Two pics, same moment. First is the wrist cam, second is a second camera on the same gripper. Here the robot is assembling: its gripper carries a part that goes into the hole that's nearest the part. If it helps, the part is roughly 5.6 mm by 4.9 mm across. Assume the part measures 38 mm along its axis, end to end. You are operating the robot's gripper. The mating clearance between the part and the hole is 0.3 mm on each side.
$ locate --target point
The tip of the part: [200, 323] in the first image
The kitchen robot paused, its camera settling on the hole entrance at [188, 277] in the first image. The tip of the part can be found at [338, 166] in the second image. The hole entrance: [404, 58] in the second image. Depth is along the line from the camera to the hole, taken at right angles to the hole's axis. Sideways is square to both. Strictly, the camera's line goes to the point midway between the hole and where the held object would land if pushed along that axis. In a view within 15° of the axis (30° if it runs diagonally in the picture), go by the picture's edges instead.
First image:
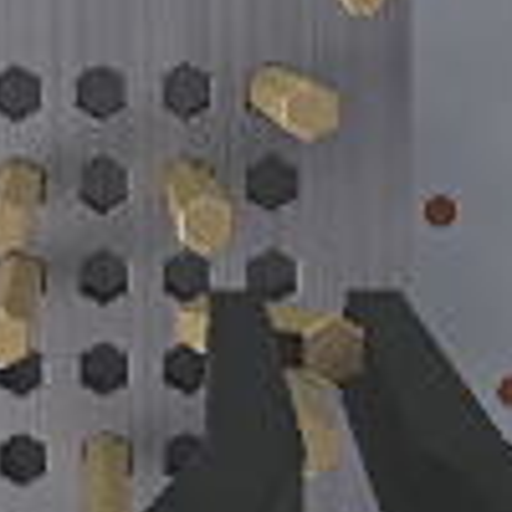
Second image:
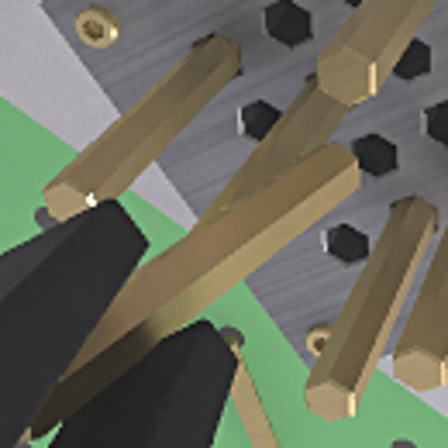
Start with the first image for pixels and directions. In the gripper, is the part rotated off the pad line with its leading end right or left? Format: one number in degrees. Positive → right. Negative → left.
-11

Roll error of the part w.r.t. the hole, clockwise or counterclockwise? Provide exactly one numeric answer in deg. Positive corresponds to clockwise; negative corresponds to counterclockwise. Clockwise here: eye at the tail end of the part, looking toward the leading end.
0

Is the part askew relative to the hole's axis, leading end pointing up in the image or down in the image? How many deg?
9° down

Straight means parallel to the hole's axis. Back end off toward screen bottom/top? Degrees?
Toward screen top, 9°

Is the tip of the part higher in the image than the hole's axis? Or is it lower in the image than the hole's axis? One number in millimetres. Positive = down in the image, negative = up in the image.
0

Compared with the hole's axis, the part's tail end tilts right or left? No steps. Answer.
right

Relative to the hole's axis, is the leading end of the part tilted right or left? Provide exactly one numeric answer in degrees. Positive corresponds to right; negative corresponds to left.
-11
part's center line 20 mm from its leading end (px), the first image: [262, 336]
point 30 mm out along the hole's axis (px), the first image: [206, 335]
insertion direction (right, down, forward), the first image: [0.02, -0.08, 1.00]
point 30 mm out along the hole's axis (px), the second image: [312, 203]
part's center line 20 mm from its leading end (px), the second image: [196, 270]
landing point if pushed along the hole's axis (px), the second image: [406, 58]
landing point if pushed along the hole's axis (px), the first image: [187, 279]
